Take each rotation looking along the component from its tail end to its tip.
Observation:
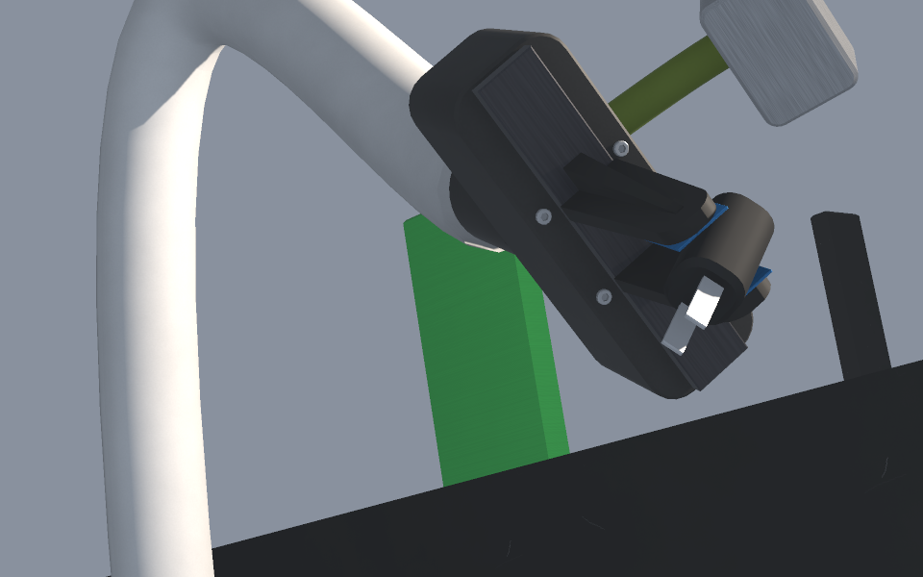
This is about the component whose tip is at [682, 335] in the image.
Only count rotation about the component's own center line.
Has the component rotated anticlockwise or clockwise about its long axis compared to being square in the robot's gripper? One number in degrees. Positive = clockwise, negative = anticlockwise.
27

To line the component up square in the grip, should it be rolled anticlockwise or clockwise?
anticlockwise
